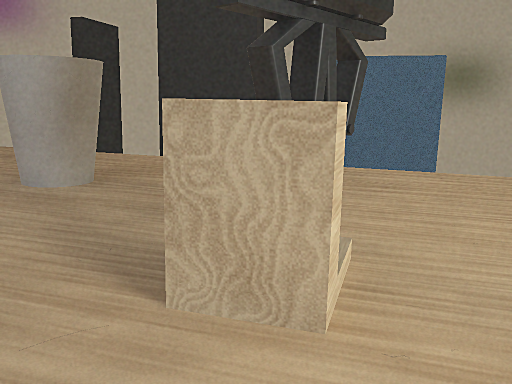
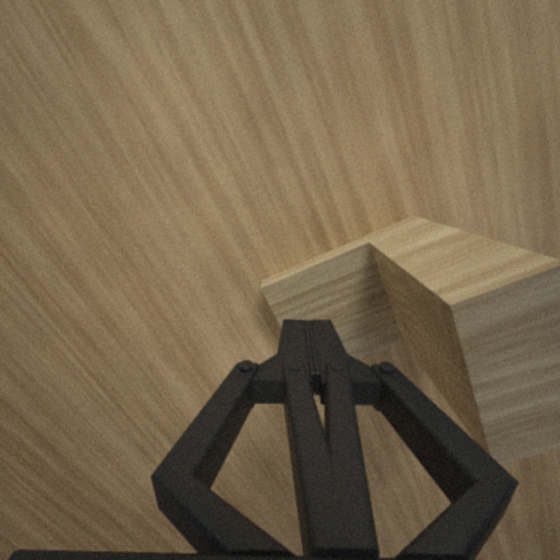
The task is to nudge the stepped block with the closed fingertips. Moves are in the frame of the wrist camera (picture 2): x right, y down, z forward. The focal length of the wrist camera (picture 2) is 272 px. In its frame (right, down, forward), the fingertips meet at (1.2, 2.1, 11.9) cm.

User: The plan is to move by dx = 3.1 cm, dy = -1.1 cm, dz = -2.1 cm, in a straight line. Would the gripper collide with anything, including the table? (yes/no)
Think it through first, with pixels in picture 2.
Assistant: Path of the gripper's tip: (306, 328) to (399, 307)
Height above the table: 2.7 cm to 4.2 cm
After 1.3 cm, a finger hits the stepped block at (473, 386).
Answer: yes

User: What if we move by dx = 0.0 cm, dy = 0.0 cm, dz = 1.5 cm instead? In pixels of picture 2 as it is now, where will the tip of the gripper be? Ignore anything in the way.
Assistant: (303, 322)
